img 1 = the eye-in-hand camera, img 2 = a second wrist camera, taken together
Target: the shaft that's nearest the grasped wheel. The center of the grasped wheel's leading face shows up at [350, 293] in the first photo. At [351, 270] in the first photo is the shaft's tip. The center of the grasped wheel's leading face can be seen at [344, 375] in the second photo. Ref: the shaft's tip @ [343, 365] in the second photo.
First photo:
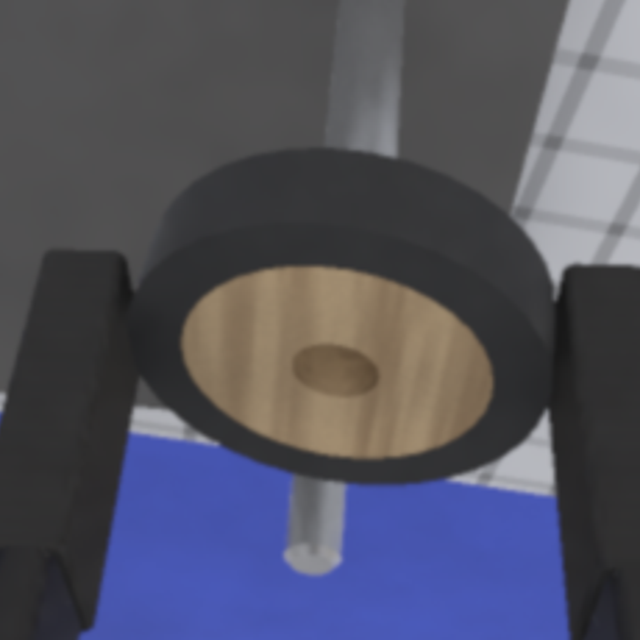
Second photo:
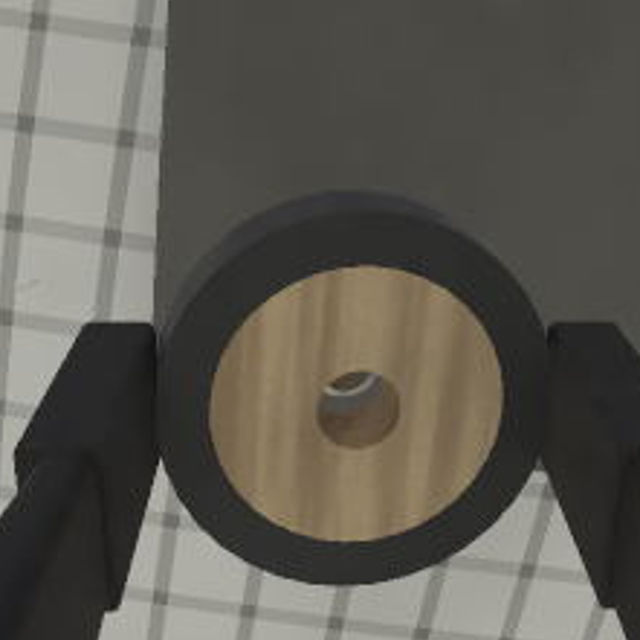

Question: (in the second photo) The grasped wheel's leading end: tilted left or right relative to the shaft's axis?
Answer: left
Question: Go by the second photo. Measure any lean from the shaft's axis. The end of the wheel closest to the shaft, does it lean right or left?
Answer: It leans left.
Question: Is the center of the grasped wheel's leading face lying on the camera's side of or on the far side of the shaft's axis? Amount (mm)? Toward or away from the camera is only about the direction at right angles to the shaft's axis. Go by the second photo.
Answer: 0.0 mm
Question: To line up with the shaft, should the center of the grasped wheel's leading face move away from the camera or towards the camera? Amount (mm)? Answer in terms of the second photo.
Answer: 0.0 mm
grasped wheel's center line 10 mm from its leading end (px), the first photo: [337, 361]
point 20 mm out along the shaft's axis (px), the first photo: [341, 410]
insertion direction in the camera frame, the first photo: [0.07, -0.76, 0.65]
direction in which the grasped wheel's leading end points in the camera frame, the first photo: [0.16, -0.75, 0.64]
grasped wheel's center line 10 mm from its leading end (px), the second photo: [357, 406]
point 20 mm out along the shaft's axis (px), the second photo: [353, 429]
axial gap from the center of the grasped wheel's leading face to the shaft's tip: 3.5 mm
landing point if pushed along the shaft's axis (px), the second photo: [343, 365]
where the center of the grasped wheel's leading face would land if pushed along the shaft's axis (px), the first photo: [352, 270]
